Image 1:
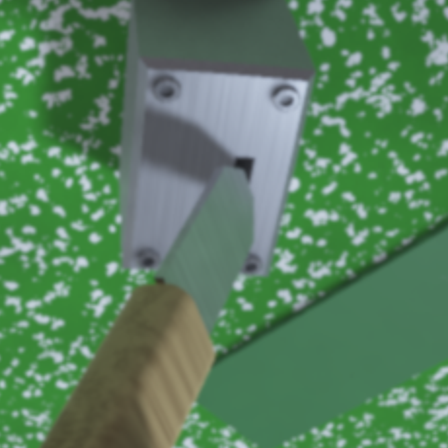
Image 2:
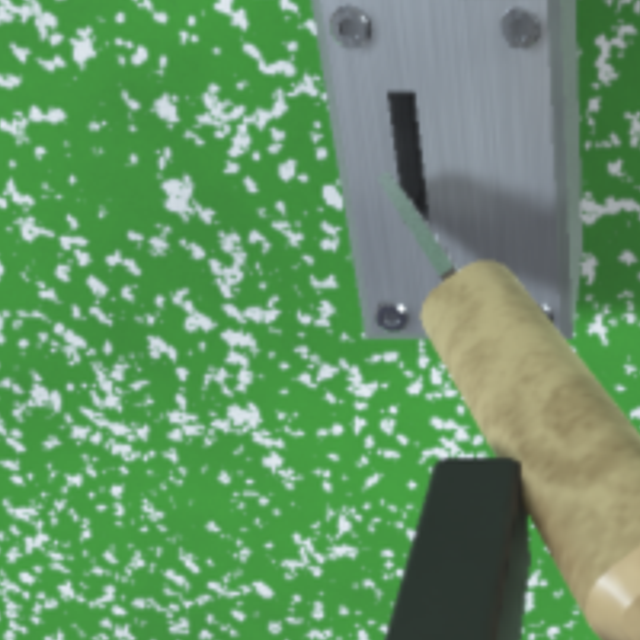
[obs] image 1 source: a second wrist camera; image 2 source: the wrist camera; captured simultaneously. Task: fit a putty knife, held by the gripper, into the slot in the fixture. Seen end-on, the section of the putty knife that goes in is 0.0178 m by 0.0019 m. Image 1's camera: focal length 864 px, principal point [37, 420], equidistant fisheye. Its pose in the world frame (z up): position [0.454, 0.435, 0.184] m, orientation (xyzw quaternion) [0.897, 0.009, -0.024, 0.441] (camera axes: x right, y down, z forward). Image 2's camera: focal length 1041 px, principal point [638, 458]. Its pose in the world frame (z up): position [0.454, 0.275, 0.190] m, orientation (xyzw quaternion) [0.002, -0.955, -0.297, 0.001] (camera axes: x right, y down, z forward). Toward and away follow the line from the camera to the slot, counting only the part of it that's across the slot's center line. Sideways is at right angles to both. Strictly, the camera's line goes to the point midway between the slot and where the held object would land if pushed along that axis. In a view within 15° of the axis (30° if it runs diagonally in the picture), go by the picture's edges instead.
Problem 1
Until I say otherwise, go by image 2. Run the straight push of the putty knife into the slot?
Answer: No. Swing the putty knife's back end 19 deg left and 13 deg away from the camera, pivoting on its tip. Roll it 28 deg clockwise, as seen from its back end. Shift the putty knife 3 mm left and 5 mm toward the camera. Then slide it straight in.

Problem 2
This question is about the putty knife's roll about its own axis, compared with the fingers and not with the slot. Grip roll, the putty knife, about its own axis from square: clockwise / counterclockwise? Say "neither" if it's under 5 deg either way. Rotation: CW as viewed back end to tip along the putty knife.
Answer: Counterclockwise

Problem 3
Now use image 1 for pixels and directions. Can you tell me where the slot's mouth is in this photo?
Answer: [238, 195]

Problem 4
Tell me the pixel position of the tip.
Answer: [246, 183]

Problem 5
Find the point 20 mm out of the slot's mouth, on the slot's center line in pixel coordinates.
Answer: [250, 258]

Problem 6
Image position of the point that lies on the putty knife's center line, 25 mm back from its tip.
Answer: [209, 256]

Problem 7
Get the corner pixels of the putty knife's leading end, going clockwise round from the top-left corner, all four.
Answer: [239, 170], [243, 169], [253, 197], [249, 198]

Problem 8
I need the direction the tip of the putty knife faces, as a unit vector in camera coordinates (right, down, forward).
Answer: [0.44, -0.72, 0.54]

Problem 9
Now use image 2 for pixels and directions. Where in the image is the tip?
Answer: [406, 205]

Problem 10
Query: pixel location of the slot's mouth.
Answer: [409, 160]

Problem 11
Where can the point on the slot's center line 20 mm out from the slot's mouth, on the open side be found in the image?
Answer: [381, 211]

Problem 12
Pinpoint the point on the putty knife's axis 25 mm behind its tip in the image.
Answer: [450, 270]

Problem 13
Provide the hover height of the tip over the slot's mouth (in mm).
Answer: 3

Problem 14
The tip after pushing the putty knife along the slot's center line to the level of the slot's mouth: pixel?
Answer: [410, 197]

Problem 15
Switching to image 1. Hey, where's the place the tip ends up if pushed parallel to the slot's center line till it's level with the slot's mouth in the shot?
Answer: [244, 174]

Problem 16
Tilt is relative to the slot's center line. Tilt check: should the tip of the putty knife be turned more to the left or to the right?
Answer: left

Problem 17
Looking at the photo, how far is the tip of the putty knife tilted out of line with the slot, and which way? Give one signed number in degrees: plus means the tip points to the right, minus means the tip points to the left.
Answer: 22°

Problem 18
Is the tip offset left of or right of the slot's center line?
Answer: Right

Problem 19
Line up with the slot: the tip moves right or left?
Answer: Left
